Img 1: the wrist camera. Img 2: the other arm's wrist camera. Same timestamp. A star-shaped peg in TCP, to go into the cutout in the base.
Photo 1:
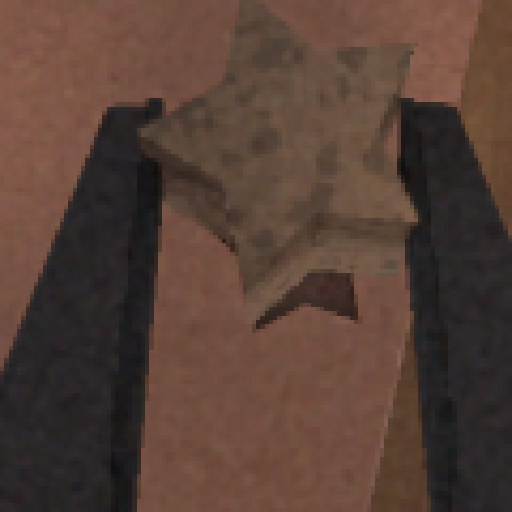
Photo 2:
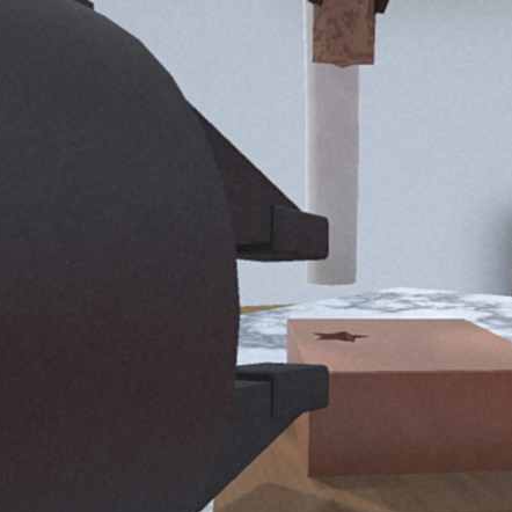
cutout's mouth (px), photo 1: (300, 254)
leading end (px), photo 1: (290, 203)
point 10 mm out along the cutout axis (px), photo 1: (301, 243)
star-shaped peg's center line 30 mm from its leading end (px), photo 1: (291, 138)
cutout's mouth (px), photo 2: (339, 336)
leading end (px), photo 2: (344, 61)
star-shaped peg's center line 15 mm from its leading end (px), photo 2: (345, 6)
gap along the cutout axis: 8.0 cm
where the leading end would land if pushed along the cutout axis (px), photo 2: (337, 333)
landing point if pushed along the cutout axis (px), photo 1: (287, 302)
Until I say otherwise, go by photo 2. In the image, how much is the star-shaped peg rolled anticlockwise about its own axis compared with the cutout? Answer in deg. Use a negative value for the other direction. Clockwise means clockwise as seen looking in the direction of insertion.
13
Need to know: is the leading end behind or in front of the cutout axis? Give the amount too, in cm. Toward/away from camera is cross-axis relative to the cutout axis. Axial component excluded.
behind, 0.5 cm
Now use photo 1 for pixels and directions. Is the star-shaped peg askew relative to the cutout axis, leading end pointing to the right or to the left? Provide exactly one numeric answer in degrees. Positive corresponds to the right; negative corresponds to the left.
0
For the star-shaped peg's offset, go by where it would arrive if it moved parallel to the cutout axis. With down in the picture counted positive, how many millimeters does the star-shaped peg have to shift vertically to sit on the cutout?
-5 mm
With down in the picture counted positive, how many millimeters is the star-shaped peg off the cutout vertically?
5 mm
